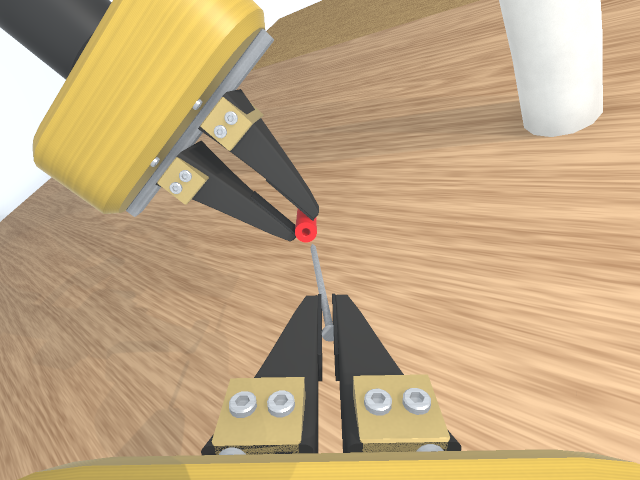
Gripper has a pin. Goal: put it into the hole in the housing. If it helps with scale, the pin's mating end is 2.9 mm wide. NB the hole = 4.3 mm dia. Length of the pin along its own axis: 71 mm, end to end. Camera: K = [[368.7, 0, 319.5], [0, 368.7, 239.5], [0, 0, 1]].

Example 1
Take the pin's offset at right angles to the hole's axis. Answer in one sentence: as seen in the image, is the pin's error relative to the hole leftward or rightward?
Its error is rightward.
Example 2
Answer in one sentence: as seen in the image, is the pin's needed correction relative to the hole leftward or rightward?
Its needed correction is leftward.
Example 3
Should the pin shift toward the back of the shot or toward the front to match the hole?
Toward the front
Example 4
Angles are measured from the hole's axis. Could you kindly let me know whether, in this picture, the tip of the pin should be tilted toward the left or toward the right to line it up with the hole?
The tip should be tilted toward the right.
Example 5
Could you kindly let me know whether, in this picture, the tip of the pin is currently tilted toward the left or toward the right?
The tip is tilted toward the left.
